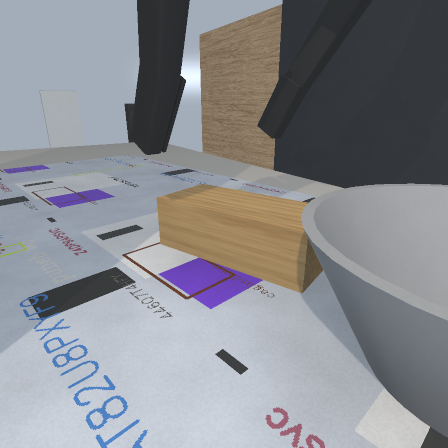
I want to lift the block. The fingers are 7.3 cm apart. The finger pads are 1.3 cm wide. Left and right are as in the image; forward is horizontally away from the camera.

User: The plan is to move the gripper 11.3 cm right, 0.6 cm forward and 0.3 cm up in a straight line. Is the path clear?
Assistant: Yes
